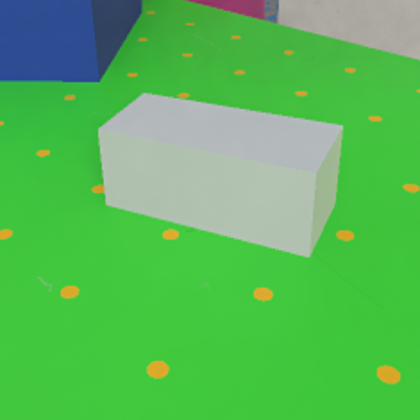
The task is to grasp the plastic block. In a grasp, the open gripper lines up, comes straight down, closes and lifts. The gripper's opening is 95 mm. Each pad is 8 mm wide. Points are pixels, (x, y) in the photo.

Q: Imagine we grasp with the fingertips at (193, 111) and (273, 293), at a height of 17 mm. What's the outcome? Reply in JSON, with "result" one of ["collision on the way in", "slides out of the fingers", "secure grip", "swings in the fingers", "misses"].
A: {"result": "secure grip"}
